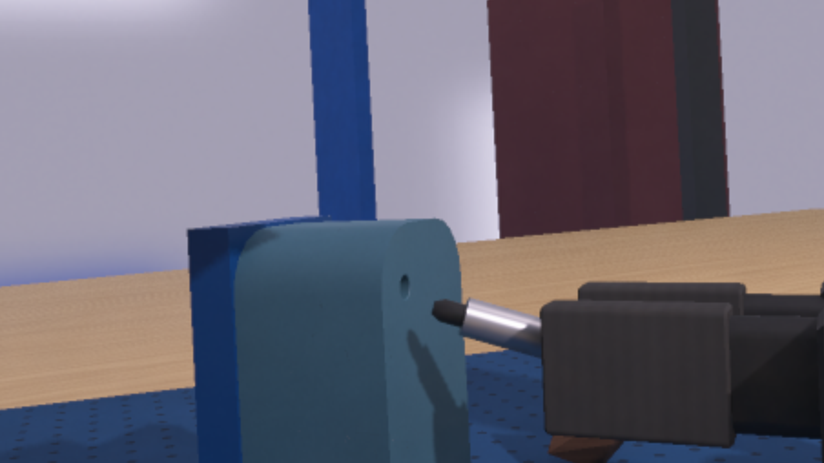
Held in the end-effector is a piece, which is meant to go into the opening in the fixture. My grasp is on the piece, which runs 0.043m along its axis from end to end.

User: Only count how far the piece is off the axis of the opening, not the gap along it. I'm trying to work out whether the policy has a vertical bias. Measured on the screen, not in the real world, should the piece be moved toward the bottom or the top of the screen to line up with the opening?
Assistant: Top
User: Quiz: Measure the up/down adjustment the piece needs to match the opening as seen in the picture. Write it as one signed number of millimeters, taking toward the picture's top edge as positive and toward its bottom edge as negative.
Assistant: +3.7 mm
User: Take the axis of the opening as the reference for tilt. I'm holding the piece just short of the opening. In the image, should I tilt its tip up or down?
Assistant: Down
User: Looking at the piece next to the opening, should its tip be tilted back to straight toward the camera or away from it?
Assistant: Its tip should be tilted back away from the camera.
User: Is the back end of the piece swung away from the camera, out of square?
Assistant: Yes
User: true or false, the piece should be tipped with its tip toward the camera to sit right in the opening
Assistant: false
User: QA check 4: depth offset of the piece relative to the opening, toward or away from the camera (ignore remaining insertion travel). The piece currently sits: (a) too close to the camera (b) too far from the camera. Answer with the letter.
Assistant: a
